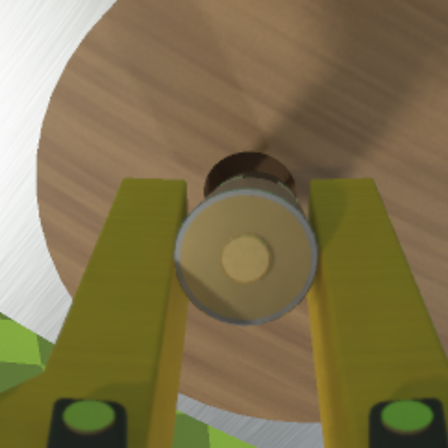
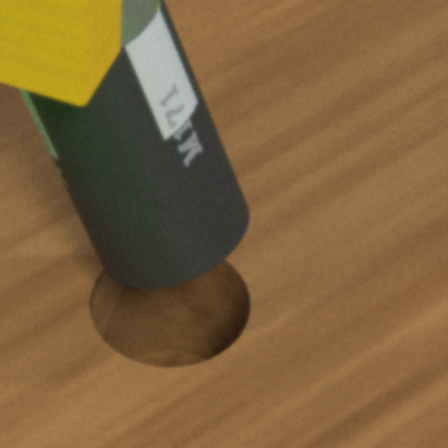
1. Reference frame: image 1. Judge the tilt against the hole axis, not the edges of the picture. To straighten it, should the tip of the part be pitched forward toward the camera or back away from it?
The tip should be pitched forward toward the camera.
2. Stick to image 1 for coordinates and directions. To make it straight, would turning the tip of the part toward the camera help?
Yes
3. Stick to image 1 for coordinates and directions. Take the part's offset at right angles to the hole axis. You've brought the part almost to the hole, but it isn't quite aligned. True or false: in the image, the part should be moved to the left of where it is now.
True
